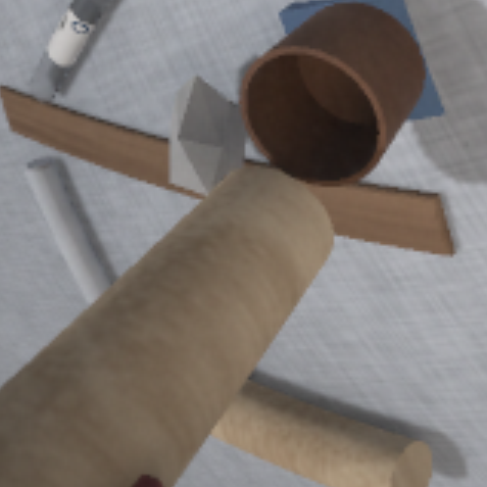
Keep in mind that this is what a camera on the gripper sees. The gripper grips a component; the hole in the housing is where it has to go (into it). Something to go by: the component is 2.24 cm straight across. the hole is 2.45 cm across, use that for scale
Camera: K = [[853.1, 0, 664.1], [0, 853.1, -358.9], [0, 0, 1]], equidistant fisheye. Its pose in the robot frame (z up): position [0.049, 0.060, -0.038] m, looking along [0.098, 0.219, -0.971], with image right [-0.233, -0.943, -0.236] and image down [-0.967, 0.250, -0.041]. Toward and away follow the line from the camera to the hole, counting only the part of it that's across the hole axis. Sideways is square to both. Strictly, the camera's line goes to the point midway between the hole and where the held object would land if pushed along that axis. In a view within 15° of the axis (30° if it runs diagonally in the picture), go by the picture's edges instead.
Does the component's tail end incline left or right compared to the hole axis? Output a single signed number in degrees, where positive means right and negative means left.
-1
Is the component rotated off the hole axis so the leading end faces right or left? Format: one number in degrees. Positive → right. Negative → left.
1
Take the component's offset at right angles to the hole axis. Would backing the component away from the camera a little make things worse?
Yes
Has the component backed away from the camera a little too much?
Yes
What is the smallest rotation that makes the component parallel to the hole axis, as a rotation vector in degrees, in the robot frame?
[1, 0, 0]
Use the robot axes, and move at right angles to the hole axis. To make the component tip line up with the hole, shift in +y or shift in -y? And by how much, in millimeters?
12 mm -y
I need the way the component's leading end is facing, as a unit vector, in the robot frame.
[-0.02, 0.26, -0.97]
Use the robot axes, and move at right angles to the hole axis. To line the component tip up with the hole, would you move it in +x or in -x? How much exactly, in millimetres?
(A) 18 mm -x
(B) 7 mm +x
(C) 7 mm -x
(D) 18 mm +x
D
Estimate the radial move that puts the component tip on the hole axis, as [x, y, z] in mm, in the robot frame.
[17.8, -11.9, -3.6]
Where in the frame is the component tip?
[274, 220]
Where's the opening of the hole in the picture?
[310, 119]
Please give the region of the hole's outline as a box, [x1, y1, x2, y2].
[245, 53, 379, 181]
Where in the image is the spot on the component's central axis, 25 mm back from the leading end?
[212, 294]
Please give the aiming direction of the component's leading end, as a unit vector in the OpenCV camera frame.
[-0.01, 0.12, 0.99]
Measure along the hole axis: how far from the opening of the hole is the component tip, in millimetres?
4 mm
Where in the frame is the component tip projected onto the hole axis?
[302, 128]
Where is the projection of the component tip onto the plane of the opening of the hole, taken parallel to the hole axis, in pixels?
[282, 210]
